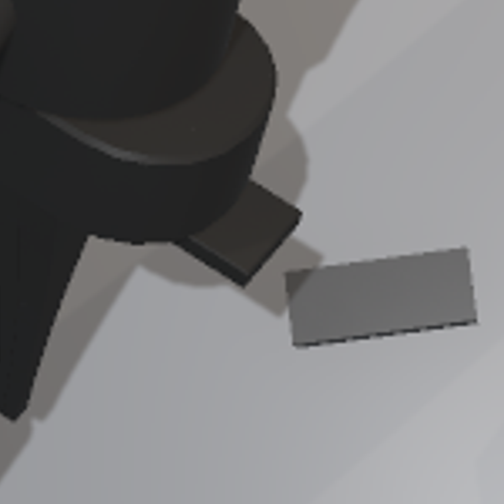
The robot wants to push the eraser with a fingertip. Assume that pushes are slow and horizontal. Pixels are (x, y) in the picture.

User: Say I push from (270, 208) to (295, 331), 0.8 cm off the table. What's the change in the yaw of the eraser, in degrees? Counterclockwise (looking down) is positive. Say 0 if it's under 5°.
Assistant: 29
